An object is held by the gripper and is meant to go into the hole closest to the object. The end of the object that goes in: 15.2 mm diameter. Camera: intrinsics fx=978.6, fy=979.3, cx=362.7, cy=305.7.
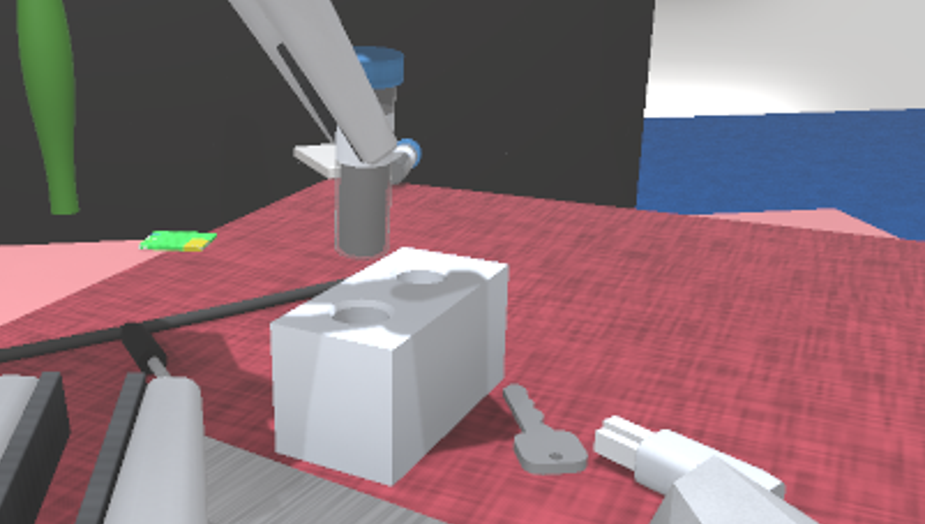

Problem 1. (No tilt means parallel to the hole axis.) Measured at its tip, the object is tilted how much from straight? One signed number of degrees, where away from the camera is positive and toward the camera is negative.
+5.1°
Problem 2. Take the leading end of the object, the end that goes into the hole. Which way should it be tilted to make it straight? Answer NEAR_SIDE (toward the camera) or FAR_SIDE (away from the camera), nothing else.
NEAR_SIDE
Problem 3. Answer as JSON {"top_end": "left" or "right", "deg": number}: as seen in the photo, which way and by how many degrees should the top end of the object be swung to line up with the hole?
{"top_end": "left", "deg": 2.1}
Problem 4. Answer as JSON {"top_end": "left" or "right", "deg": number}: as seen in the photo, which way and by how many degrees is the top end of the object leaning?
{"top_end": "right", "deg": 2.1}
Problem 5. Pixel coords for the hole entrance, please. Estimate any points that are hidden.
(361, 311)
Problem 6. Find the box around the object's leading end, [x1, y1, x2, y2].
[337, 241, 385, 260]
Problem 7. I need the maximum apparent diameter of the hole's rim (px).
57
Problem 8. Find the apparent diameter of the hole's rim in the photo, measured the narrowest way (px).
21
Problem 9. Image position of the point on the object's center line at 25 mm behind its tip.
(363, 165)
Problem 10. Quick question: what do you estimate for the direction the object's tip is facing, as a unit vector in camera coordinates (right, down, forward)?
[-0.03, 0.90, 0.44]
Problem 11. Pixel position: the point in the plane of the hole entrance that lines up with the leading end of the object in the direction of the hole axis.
(361, 310)
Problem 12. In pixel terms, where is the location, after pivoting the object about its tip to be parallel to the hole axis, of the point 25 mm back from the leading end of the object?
(360, 163)
